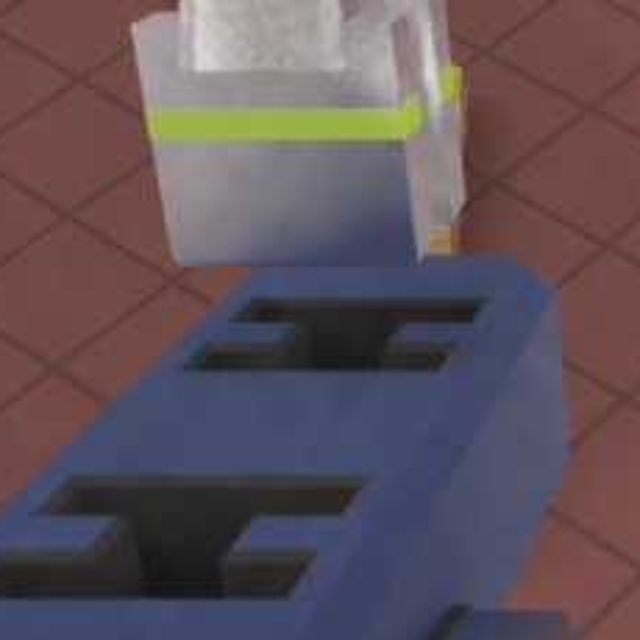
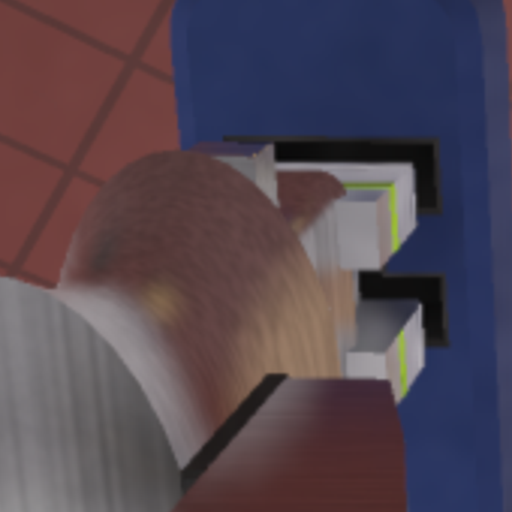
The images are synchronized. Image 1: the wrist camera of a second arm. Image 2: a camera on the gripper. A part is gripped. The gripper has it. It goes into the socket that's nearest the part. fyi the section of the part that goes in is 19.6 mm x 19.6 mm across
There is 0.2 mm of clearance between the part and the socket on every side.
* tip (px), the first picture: (328, 237)
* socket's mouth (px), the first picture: (341, 332)
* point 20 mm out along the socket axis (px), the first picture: (307, 91)
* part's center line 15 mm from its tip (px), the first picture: (301, 51)
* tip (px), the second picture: (319, 262)
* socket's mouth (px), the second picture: (338, 243)
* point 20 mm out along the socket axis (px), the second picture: (290, 291)
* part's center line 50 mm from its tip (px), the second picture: (170, 415)
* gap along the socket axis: 8.1 mm
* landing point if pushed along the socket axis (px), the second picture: (338, 243)
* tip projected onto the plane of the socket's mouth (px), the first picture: (341, 332)
